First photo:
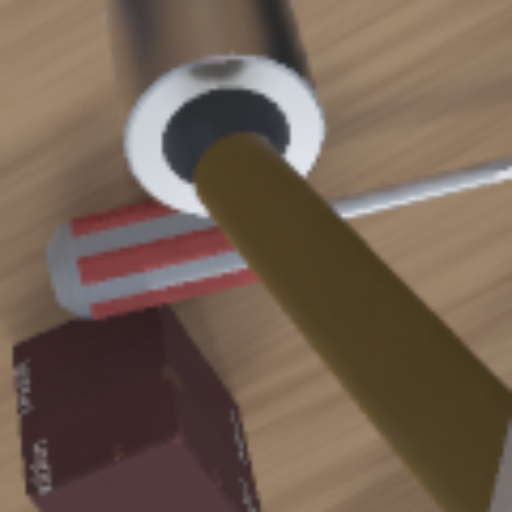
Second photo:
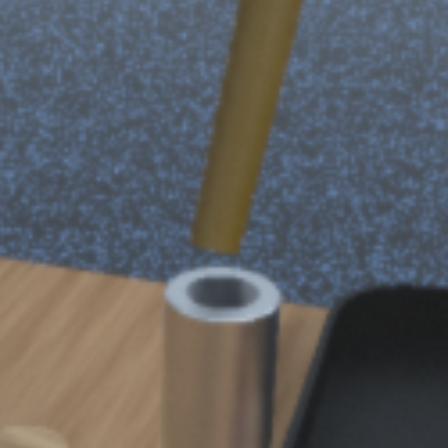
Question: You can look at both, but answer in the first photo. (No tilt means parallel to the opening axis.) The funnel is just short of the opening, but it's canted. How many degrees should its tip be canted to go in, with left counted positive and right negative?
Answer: -18°
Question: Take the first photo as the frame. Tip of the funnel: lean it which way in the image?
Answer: Right
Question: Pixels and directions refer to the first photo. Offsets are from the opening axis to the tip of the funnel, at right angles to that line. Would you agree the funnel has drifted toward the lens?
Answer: Yes
